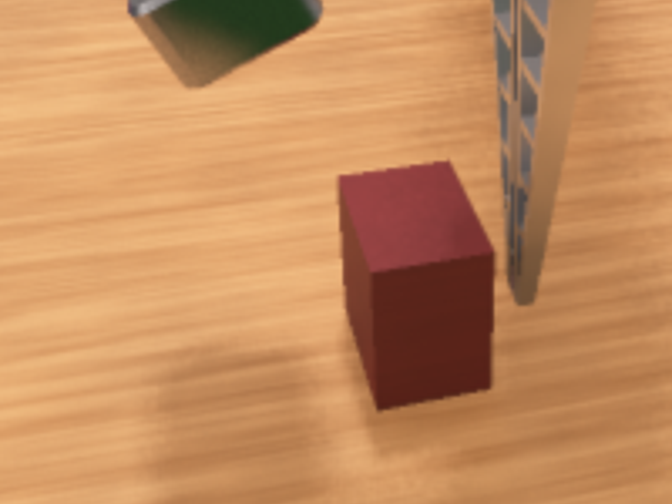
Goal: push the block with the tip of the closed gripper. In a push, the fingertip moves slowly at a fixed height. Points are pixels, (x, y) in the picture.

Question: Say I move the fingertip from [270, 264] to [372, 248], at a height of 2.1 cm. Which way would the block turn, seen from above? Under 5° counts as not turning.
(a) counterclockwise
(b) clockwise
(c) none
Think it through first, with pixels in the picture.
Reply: In the picture, it goes mostly right.
The center of mass is at [414, 282]. Projected to the push's height, it's at [414, 289].
The push's line passes above the center of mass.
Pushing right, above the center of mass, turns it clockwise.
Answer: b
